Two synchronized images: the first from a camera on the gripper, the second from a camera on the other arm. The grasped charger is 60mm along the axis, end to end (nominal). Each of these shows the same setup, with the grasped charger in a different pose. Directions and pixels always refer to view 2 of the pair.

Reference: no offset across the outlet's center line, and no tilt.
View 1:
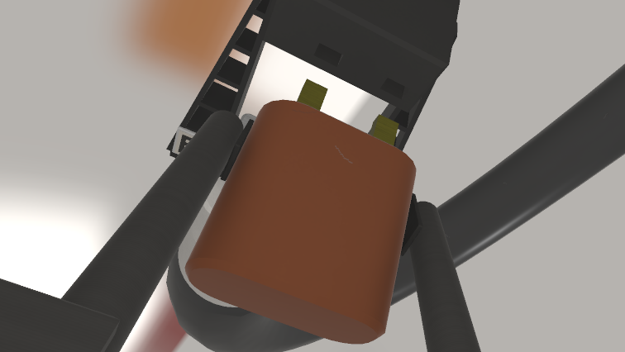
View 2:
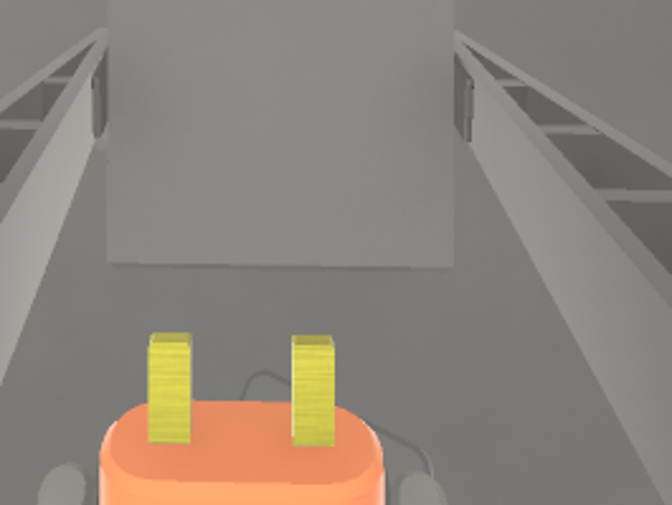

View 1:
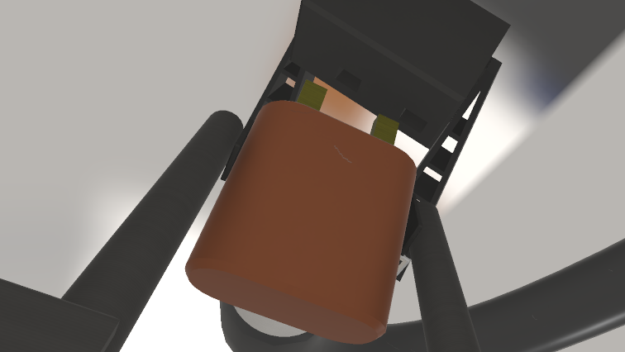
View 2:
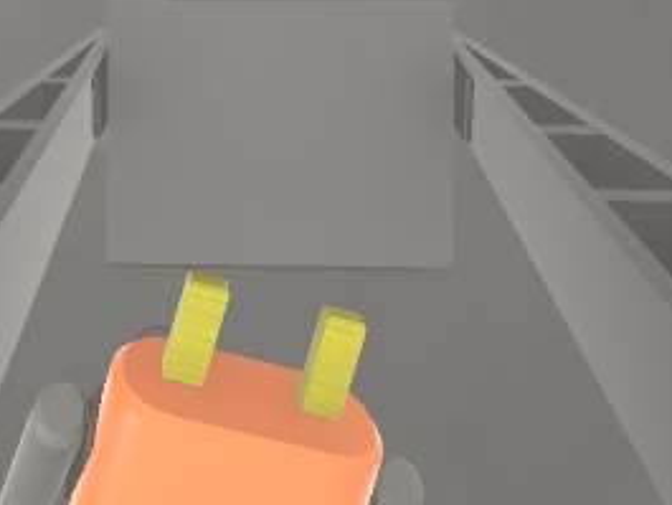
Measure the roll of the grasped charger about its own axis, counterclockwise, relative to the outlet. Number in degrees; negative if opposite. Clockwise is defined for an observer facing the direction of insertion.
-6.9
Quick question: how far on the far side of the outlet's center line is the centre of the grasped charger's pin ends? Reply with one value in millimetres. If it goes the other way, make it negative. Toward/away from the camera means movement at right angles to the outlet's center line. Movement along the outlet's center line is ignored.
0
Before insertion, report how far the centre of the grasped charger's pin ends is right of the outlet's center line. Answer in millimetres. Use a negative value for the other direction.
6
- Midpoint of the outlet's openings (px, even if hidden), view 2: (241, 251)
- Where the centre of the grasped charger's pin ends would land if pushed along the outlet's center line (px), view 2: (278, 253)

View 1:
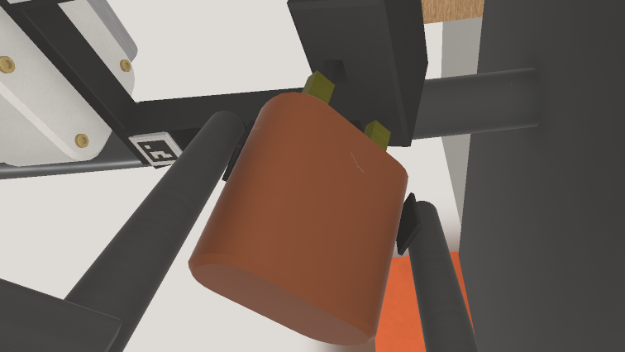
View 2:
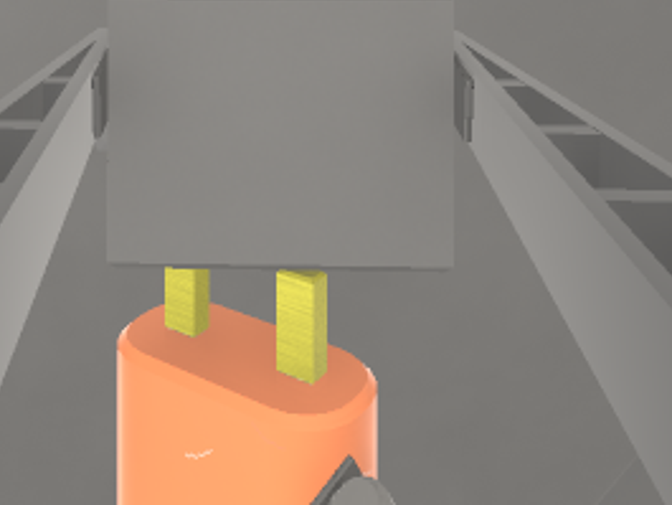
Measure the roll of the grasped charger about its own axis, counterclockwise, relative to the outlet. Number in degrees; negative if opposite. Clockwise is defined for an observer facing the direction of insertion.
34.6
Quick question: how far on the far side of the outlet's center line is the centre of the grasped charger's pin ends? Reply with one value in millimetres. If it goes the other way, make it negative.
2
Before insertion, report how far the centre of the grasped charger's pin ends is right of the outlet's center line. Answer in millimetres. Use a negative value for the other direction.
0
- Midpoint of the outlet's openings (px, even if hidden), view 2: (241, 251)
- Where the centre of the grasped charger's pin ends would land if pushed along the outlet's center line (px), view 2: (241, 245)

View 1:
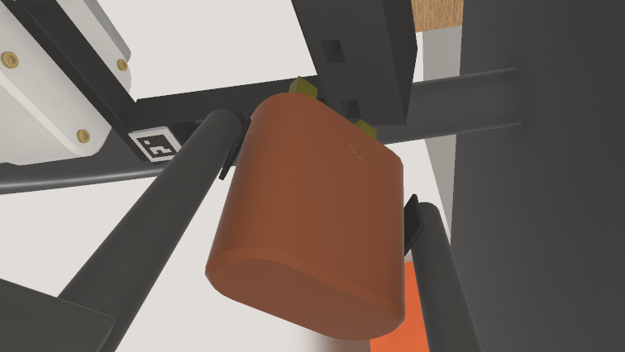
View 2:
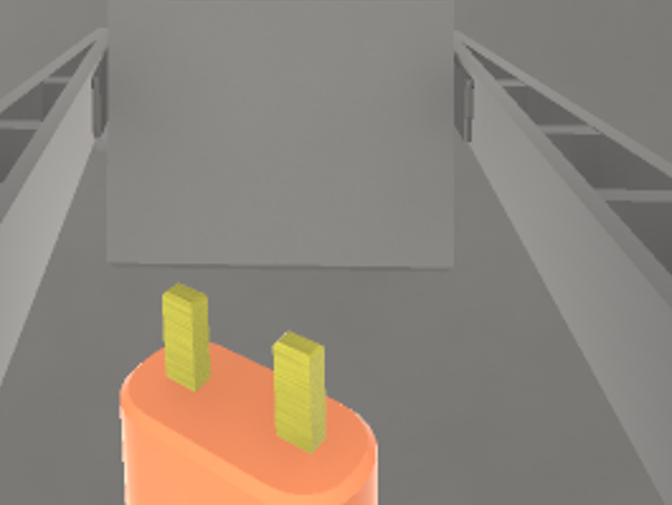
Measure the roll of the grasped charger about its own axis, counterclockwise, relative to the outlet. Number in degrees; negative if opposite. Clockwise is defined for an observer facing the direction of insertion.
36.3
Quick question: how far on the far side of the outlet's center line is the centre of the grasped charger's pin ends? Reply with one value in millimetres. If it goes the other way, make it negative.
0
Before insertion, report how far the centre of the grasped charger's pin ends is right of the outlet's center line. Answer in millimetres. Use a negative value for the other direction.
0
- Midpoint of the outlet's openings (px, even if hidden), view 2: (241, 251)
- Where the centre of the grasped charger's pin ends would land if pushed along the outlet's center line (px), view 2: (238, 251)

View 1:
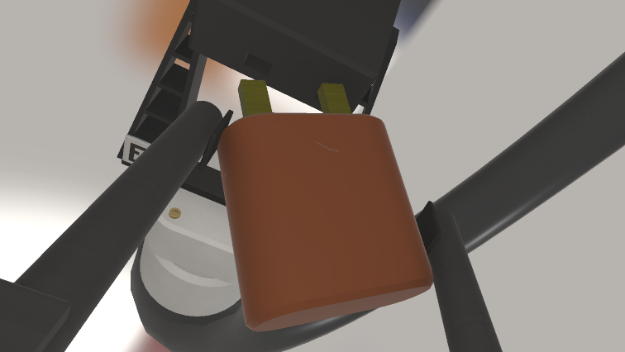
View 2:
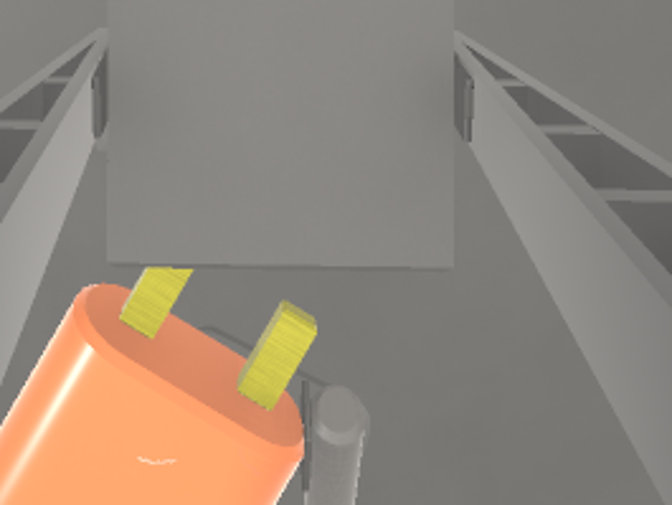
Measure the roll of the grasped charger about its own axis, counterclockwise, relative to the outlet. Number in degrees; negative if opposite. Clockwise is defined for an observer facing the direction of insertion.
0.0
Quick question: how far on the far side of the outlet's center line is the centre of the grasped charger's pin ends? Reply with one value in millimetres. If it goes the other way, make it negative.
6
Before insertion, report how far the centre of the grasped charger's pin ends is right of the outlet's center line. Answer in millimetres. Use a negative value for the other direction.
0
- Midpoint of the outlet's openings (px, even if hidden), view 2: (241, 251)
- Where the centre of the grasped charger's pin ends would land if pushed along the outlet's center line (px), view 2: (242, 234)

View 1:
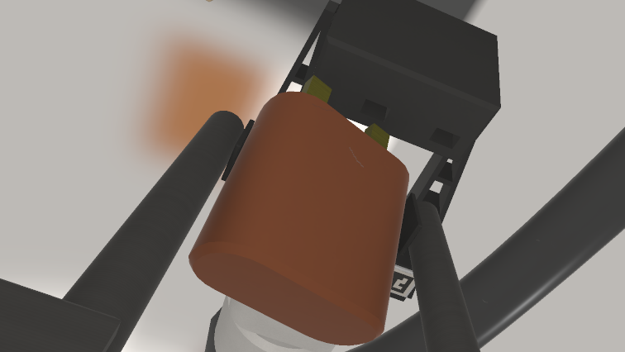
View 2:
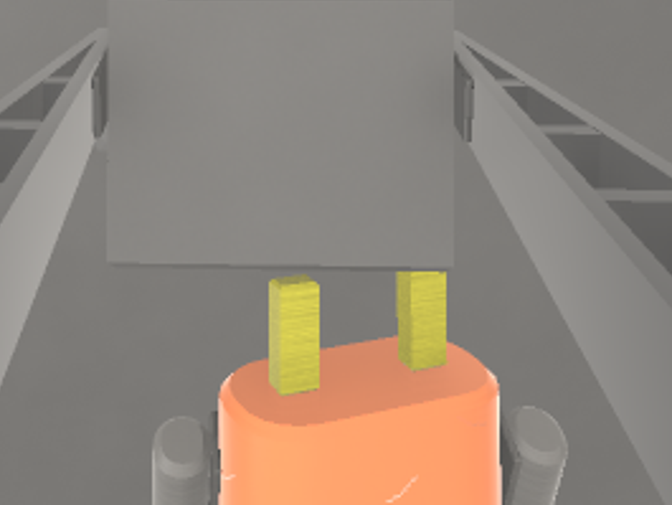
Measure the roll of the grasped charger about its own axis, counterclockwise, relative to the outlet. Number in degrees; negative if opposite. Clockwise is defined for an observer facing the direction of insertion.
-21.9
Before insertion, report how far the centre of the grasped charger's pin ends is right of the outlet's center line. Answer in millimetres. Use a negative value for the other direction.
18
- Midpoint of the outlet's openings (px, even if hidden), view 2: (241, 251)
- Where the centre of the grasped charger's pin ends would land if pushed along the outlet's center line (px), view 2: (359, 255)
